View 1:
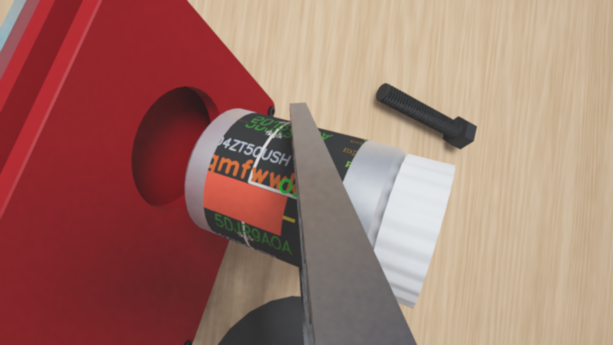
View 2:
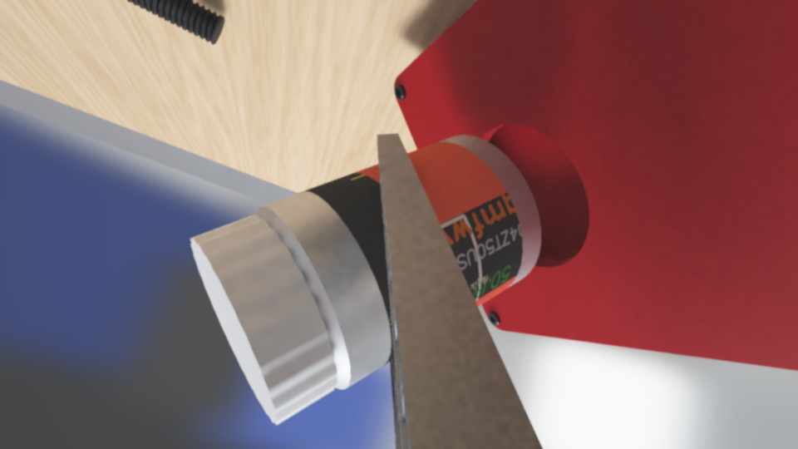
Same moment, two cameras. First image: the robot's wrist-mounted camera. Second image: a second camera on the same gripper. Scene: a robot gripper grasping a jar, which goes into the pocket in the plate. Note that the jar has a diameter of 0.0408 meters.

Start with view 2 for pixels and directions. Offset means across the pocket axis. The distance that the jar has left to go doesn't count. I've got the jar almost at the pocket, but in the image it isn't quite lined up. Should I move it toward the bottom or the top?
bottom
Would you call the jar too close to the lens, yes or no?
Yes
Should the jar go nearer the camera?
No
